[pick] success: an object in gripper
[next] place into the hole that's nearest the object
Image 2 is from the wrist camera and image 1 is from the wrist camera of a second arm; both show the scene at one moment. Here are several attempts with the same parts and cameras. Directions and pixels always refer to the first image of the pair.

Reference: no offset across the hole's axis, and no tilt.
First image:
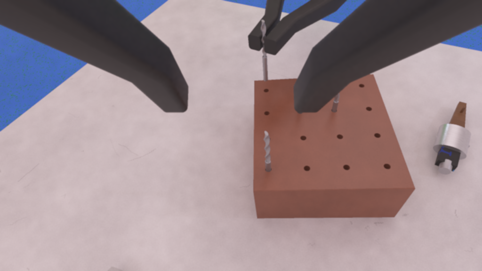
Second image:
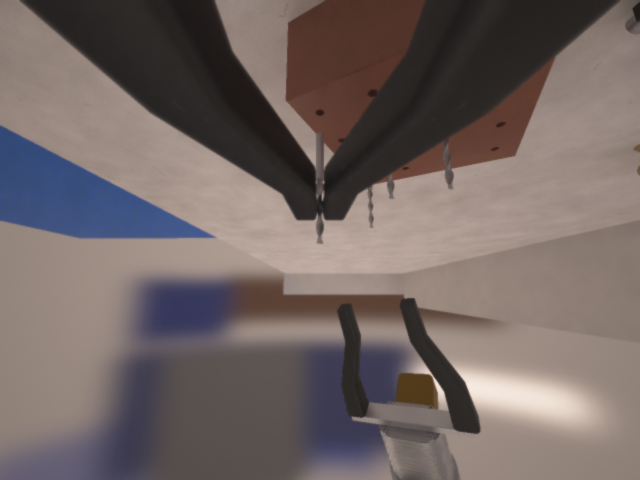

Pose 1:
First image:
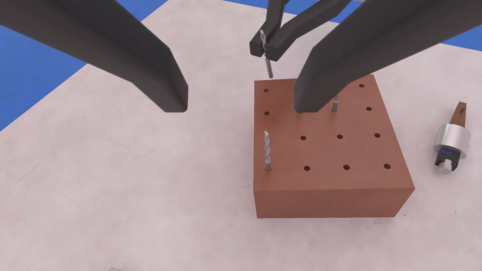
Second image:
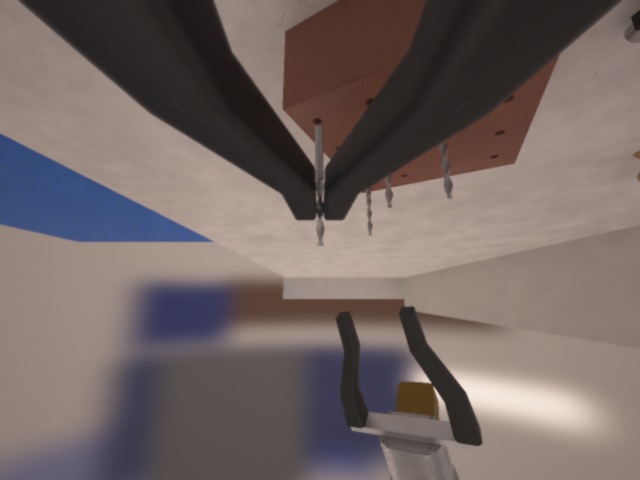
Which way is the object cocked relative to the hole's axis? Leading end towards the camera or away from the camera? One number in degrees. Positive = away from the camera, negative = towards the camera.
13
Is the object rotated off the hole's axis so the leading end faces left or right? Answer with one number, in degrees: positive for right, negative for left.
6
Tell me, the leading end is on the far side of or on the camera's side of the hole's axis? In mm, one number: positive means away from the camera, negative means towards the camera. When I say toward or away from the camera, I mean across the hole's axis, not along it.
6
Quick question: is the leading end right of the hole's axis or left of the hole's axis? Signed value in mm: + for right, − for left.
4

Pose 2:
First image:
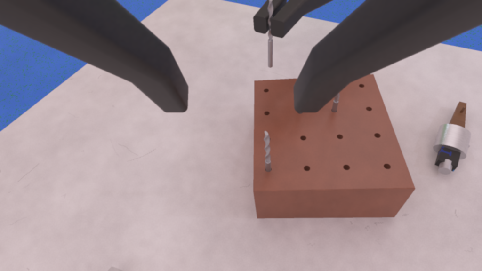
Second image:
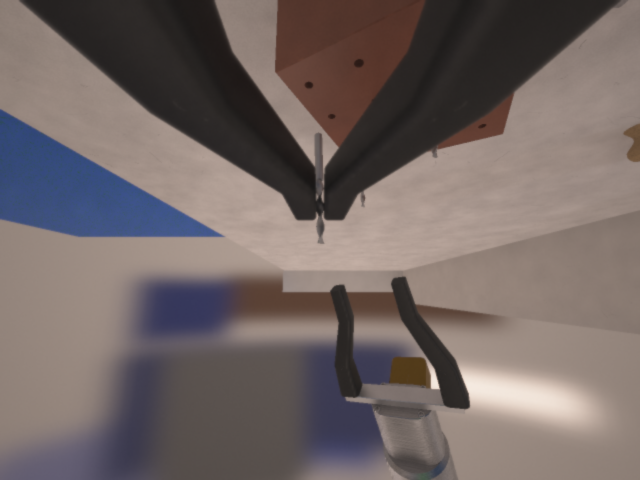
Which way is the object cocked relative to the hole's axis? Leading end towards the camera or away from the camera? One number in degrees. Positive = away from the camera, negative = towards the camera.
0
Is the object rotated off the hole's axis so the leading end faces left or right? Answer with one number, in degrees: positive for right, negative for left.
-1
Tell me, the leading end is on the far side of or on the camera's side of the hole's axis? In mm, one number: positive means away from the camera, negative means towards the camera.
-2
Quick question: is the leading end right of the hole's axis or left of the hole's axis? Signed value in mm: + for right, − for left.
4

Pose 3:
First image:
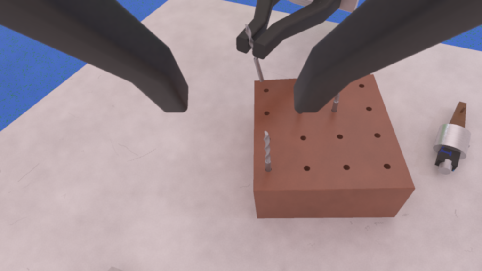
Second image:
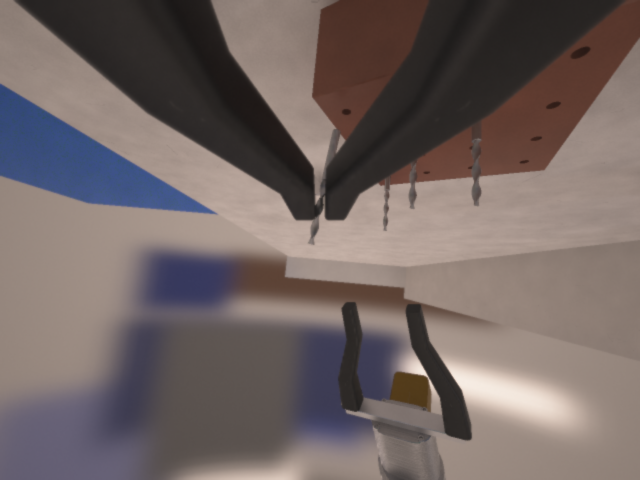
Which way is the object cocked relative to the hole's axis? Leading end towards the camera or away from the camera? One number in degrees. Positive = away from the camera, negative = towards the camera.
1
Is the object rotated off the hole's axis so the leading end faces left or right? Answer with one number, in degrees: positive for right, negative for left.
9
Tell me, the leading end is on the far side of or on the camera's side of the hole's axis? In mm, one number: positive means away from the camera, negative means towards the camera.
2
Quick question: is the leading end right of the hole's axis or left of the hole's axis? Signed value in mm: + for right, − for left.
-3

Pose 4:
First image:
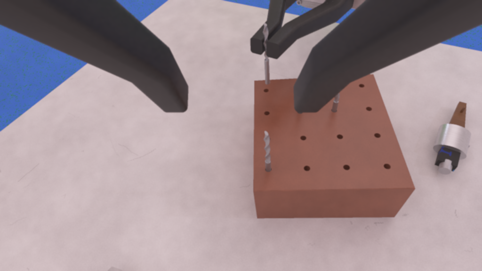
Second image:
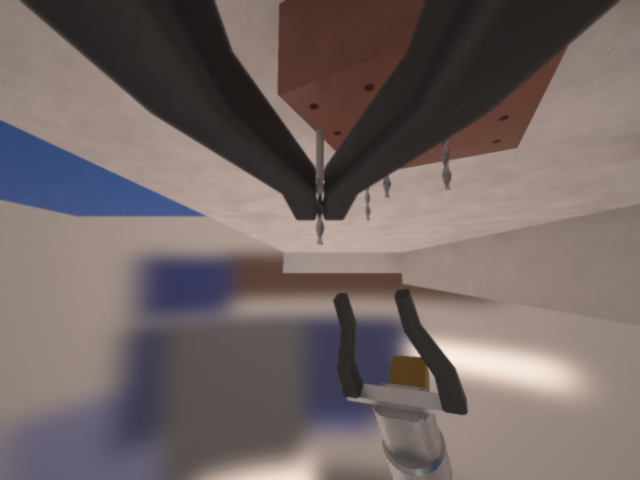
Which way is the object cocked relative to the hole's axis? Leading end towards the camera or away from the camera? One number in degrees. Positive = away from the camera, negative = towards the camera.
0
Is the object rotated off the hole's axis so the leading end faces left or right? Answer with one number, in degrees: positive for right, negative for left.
0
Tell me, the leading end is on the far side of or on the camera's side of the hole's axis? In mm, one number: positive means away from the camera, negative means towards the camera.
-3
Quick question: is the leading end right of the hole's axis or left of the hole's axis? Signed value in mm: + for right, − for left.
1

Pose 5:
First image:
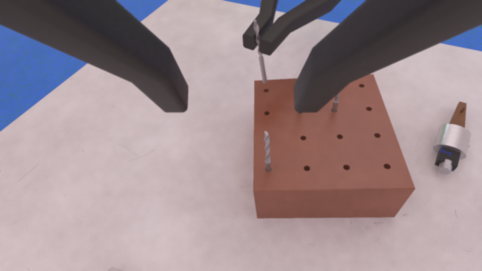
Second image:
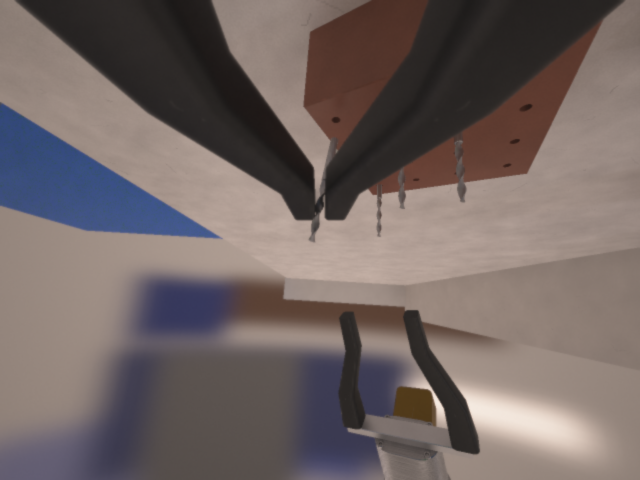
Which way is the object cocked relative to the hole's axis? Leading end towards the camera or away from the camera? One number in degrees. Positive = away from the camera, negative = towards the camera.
-7
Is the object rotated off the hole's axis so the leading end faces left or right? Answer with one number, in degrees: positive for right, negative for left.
5
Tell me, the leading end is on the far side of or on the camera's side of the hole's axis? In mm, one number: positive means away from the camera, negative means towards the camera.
-1
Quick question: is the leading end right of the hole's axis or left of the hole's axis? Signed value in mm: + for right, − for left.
-1
